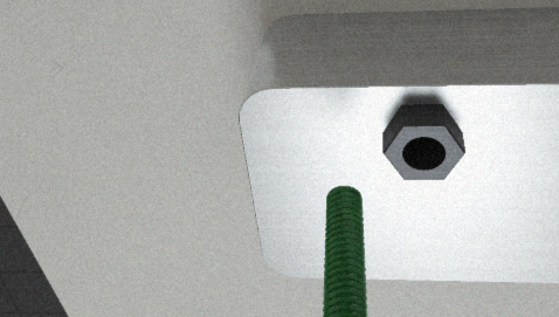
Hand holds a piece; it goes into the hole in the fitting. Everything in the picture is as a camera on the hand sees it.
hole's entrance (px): (424, 153)
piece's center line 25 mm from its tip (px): (345, 298)
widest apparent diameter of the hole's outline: 44 px
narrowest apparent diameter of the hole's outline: 33 px
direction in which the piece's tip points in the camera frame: [0.03, -0.50, 0.87]
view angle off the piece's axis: 45 degrees
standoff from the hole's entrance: 9.9 mm
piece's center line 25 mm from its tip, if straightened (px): (336, 297)
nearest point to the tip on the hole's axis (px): (426, 185)
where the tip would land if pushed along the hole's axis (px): (346, 166)
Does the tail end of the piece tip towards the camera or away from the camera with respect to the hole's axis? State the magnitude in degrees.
away, 1 degree
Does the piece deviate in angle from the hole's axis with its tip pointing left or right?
left
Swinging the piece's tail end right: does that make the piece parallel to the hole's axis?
no
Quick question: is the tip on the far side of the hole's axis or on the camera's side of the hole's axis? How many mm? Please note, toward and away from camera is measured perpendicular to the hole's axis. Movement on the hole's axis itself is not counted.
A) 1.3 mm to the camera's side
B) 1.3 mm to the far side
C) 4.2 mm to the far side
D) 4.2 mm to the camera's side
C
